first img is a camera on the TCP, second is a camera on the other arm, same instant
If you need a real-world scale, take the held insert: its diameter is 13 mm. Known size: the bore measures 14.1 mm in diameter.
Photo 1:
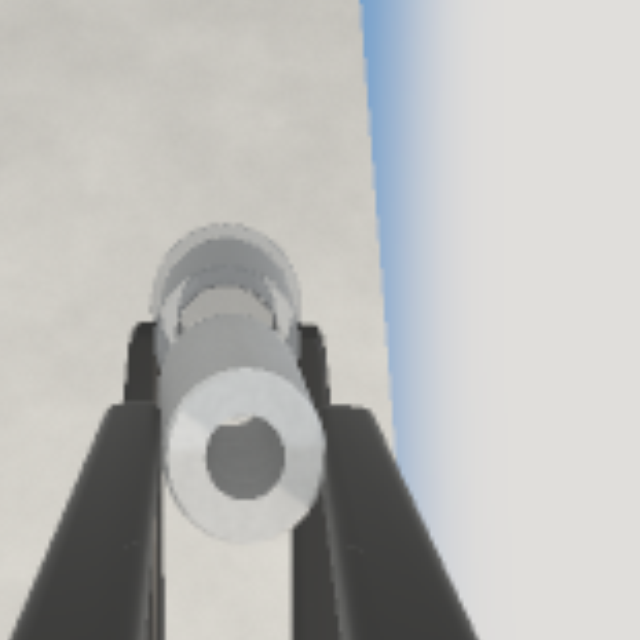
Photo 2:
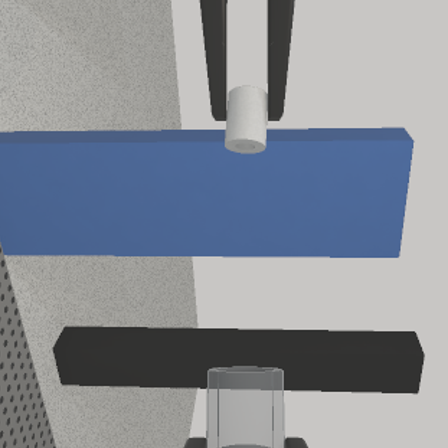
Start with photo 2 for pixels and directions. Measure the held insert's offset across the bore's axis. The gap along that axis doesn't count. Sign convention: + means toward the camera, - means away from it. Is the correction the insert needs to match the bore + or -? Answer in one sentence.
The correction is +.

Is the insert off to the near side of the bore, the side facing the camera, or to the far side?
far

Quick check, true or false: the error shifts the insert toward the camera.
False

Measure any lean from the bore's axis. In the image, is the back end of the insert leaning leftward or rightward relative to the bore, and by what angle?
Rightward, 4°
